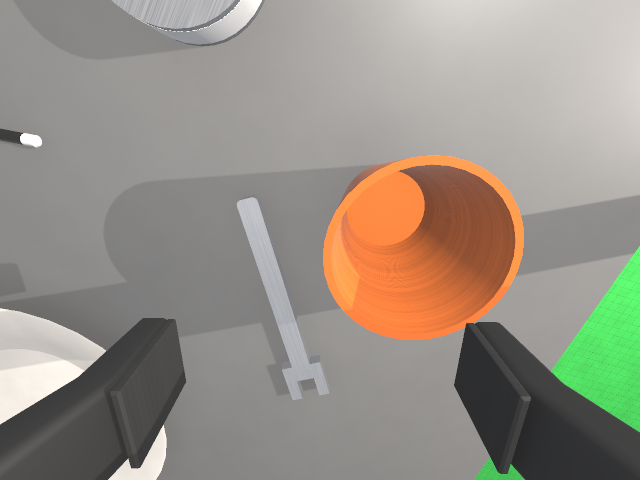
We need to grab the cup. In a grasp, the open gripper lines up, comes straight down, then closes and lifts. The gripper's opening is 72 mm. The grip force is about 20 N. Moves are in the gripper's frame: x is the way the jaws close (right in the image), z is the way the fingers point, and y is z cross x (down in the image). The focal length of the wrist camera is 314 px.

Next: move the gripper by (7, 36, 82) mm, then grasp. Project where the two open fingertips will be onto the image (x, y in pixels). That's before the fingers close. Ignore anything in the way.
(266, 304) and (399, 306)

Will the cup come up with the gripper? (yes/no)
no
